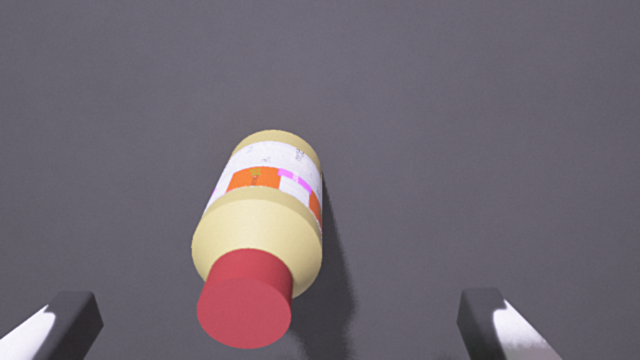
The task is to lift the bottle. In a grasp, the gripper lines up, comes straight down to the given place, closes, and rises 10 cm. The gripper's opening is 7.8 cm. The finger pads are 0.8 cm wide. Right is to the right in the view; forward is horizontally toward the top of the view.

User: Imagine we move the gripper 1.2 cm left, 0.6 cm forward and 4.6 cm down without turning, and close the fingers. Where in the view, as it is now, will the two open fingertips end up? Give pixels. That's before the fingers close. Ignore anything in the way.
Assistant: [125, 187] and [378, 184]

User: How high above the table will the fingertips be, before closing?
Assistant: 7.6 cm

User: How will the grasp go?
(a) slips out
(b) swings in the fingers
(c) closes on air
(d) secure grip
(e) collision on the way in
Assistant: c

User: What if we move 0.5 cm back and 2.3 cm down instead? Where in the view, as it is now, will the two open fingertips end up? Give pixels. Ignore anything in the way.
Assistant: [143, 260] and [431, 258]

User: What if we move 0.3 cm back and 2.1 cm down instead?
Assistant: [139, 258] and [433, 255]

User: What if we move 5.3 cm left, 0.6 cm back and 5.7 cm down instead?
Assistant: [27, 201] and [253, 199]
